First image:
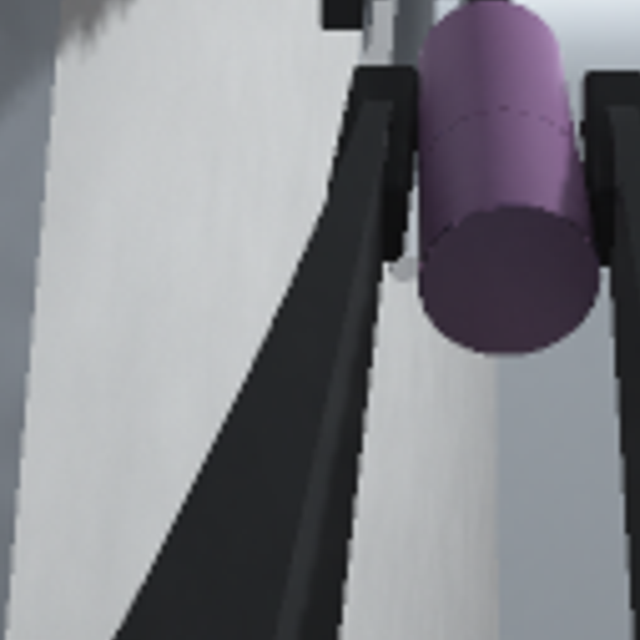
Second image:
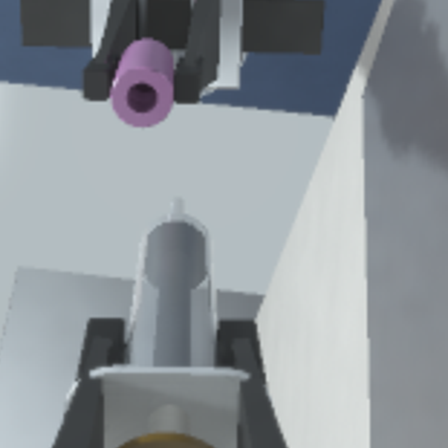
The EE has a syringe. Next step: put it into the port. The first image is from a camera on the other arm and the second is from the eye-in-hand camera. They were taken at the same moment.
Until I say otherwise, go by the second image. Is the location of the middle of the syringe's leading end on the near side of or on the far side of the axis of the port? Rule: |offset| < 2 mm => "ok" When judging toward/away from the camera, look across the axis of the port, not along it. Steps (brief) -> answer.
The second image: leading end at (178, 204), port at (142, 98)
The first image: leading end at (404, 268), port at (489, 61)
Let g be the gap along the axis, d the offset away from the second image's camera, and s the offset to the right in the second image
s ≈ 10.4 mm
In the second image it looks 24.6 mm out along the axis: 0.27 g + 0.96 d - 0.1 s = 24.6
In the first image it looks -21.7 mm out along the axis: 0.52 g - 0.85 d + 0.04 s = -21.7
Solving: g = 0.8 mm, d = 26.5 mm
So: Far side
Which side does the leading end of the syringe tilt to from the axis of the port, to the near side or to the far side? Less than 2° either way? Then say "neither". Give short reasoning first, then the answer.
Leading end at (178, 204)
50 mm back along its center line: (173, 312)
If it were straight, that would be at (178, 311)
The difference has a component of 1.6 px to the far side
At about 4.73 px/mm, that's 1.6 / 4.73 = 0.3 mm
Its back end leans asin(0.3 / 50) = 0° that way
So: neither
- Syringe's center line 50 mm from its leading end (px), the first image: (413, 41)
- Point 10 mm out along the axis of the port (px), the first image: (485, 14)
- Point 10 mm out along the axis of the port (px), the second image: (140, 109)
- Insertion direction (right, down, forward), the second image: [-0.01, -0.29, 0.96]
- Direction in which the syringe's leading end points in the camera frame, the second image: [0.01, -0.30, 0.95]
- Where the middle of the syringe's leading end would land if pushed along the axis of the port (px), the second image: (178, 203)
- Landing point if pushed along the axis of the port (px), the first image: (404, 274)
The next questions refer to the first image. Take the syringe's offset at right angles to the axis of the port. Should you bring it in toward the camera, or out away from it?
In toward the camera
